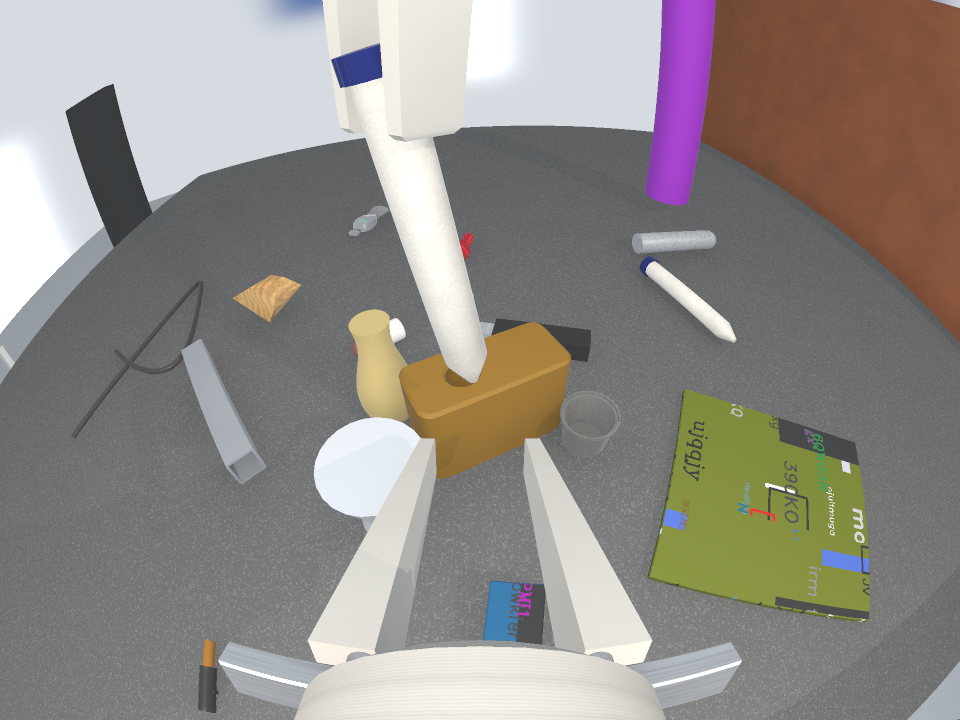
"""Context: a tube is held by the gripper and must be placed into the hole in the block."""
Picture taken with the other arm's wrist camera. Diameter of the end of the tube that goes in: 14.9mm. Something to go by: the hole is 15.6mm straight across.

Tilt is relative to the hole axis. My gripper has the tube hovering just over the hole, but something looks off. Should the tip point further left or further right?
Further left.

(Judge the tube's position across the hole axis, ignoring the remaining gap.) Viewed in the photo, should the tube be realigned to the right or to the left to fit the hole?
Left

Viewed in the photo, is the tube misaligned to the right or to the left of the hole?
Right

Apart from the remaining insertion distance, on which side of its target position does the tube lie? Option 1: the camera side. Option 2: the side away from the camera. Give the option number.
1

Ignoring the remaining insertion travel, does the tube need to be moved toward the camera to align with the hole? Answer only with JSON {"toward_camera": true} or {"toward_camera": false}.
{"toward_camera": false}

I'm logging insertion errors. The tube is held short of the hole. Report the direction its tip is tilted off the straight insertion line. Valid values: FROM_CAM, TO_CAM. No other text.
FROM_CAM
